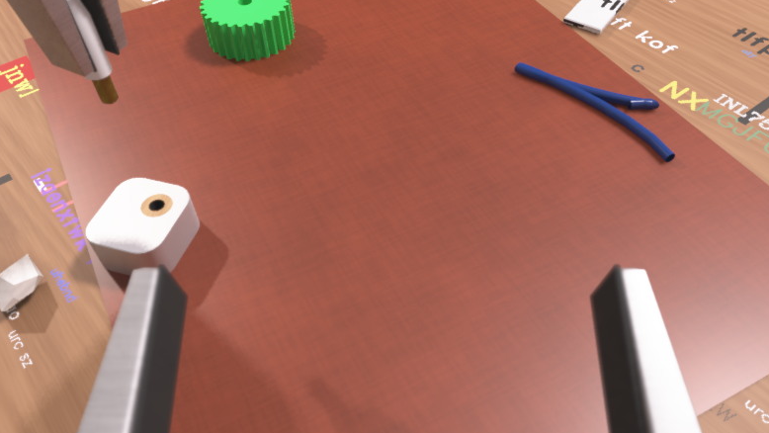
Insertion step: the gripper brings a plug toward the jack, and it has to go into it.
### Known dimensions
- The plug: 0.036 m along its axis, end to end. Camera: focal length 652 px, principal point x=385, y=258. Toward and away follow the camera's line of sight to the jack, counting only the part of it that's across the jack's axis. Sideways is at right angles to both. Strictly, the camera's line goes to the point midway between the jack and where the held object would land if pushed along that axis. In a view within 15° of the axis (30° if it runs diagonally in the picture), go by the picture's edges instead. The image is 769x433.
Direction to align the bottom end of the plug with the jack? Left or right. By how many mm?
0.0 mm
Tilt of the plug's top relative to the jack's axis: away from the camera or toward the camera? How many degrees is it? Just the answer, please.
toward, 0.1°
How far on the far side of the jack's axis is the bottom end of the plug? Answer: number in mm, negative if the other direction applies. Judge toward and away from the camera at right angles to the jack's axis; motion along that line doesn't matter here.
-0.1
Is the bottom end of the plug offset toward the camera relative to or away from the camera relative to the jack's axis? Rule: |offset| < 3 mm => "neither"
neither
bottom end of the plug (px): x=110, y=100
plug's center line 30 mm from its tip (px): x=72, y=15
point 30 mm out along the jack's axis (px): x=130, y=145
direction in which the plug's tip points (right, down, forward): [0.02, 0.62, 0.79]
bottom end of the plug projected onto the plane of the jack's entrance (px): x=156, y=205
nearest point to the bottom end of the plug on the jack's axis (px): x=110, y=100
